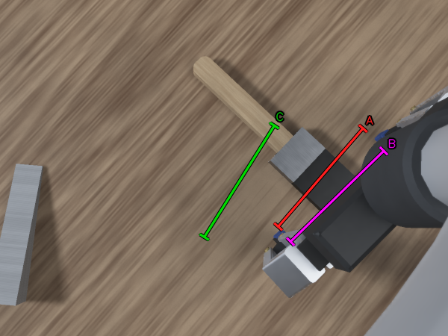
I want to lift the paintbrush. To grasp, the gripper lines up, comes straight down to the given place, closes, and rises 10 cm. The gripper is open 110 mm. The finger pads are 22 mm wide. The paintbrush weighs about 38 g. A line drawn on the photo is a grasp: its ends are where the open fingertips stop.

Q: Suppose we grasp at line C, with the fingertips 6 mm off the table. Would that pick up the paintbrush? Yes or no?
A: No
